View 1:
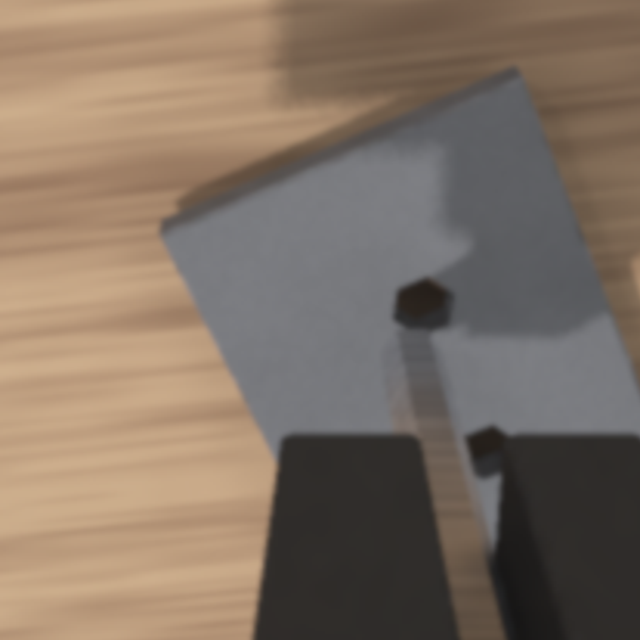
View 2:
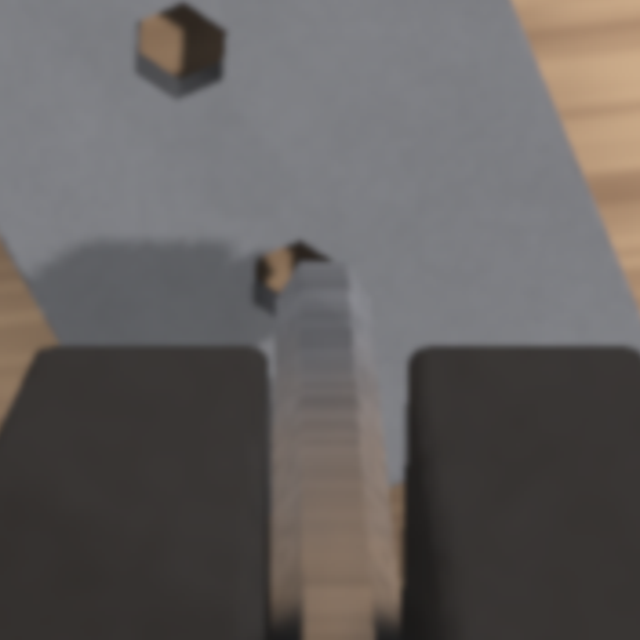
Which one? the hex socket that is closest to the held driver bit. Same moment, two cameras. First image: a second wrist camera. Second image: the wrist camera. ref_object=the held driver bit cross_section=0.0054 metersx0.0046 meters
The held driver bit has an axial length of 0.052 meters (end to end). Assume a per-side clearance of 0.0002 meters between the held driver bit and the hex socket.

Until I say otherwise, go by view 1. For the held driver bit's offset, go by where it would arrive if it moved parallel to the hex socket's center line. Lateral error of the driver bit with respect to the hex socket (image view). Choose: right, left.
Left
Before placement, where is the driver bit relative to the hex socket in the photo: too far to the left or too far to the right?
It's too far to the left.
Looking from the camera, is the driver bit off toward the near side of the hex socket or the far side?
Far side
